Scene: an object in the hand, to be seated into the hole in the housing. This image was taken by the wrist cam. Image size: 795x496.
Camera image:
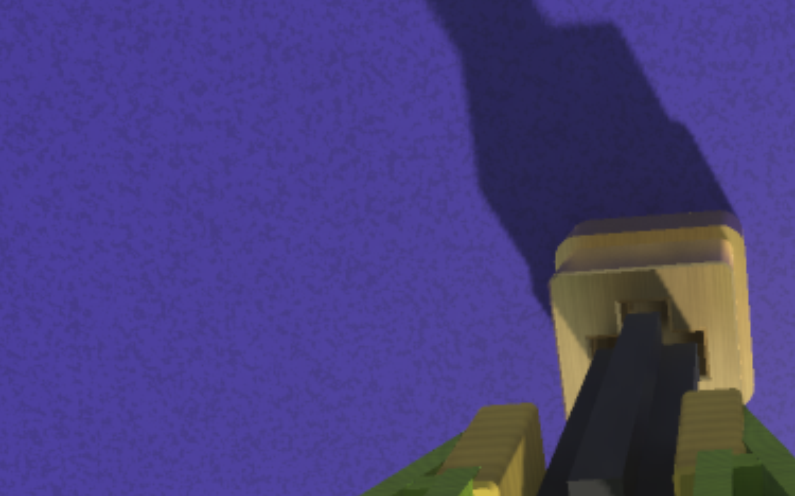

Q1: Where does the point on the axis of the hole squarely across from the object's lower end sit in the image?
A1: [647, 361]
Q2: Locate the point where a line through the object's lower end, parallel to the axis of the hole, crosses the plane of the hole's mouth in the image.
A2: [648, 358]
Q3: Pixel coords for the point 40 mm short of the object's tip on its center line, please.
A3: [625, 458]
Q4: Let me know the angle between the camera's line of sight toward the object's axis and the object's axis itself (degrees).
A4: 16°
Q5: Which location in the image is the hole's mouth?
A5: [648, 358]
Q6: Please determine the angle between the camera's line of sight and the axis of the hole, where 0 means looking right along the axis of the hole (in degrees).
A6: 15°
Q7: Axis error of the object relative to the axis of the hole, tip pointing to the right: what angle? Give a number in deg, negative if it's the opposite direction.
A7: 0
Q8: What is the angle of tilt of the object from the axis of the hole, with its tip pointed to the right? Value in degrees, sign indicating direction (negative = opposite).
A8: 0
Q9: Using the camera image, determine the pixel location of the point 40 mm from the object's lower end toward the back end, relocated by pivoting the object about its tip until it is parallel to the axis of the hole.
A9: [625, 456]
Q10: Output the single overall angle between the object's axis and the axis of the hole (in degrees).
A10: 0°
